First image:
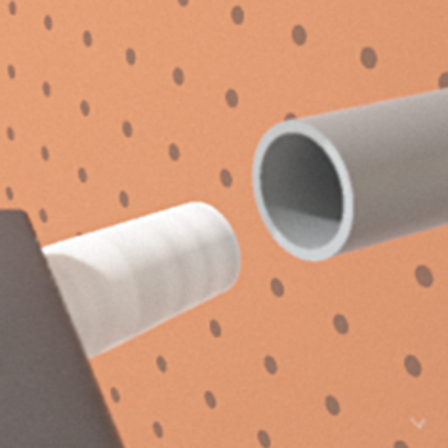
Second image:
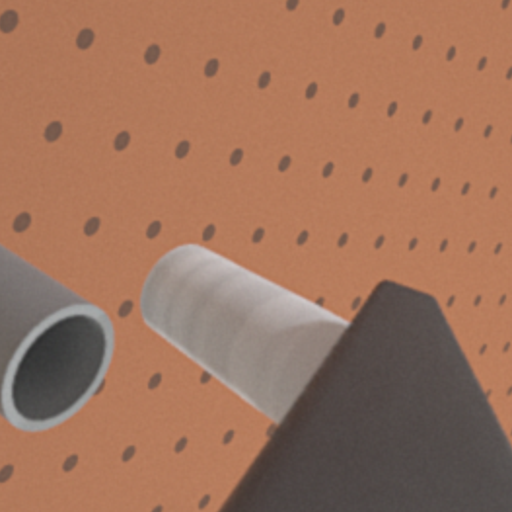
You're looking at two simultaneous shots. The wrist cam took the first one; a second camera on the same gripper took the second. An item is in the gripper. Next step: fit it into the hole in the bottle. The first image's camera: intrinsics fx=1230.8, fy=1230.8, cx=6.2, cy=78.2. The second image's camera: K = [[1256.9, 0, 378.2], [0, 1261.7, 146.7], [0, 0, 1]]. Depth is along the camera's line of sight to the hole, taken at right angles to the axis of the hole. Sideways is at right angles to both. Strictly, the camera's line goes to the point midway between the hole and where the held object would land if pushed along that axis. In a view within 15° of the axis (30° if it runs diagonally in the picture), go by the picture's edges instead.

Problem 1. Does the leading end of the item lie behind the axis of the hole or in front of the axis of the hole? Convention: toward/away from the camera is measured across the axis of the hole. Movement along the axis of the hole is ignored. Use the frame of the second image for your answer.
Behind

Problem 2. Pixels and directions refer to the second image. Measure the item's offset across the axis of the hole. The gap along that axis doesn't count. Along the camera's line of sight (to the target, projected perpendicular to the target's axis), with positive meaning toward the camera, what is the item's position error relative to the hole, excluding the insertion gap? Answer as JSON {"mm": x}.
{"mm": -7.2}

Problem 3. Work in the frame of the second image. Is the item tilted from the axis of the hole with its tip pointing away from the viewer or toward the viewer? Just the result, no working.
Away

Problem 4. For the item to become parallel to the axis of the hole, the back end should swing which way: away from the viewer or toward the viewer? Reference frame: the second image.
Away
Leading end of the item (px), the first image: (205, 247)
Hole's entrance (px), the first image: (300, 190)
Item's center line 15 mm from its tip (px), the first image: (122, 280)
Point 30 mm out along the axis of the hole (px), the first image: (96, 240)
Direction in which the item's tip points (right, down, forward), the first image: [0.79, -0.20, 0.58]
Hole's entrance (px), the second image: (60, 368)
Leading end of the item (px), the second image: (179, 288)
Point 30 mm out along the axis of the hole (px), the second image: (233, 489)
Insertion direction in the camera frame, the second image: [-0.78, -0.36, 0.52]
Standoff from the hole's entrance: 3.1 mm
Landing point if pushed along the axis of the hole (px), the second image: (162, 278)
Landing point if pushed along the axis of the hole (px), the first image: (223, 242)

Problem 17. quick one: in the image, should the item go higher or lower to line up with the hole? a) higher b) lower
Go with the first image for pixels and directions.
a

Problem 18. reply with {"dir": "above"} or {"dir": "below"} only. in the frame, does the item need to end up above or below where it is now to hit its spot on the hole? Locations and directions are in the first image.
{"dir": "above"}
